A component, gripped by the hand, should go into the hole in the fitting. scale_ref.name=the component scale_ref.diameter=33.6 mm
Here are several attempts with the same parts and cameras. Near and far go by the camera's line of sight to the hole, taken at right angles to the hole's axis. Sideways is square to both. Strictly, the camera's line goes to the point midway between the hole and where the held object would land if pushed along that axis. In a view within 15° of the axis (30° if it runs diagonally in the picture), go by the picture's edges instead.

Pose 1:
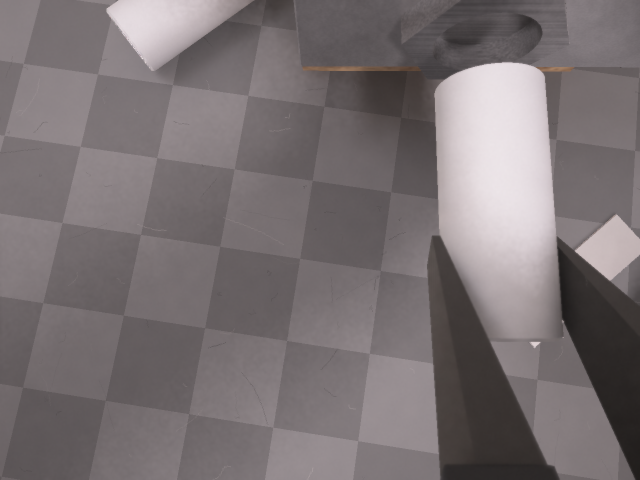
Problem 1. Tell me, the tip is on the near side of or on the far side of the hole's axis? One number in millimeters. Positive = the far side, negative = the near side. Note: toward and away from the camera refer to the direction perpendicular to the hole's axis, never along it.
0
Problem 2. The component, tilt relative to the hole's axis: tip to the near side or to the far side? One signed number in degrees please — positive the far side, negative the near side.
0
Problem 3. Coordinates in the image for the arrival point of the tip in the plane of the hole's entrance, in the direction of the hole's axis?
[485, 44]

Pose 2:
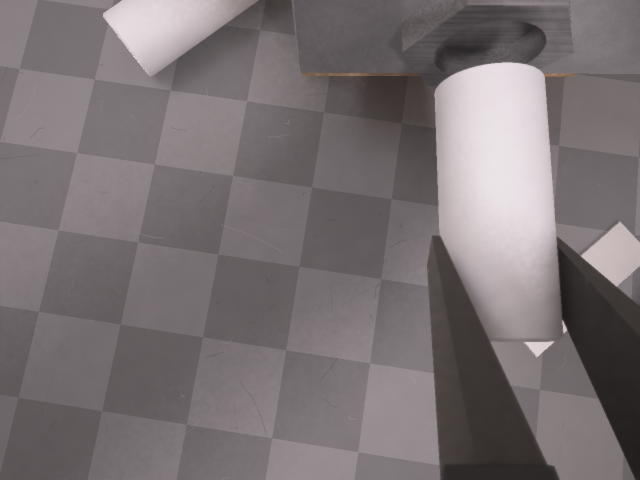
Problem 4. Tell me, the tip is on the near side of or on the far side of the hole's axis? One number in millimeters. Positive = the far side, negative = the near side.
+2
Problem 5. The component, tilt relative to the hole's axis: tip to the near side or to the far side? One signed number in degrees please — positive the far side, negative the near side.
0
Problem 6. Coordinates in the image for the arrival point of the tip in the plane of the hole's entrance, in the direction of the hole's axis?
[486, 56]
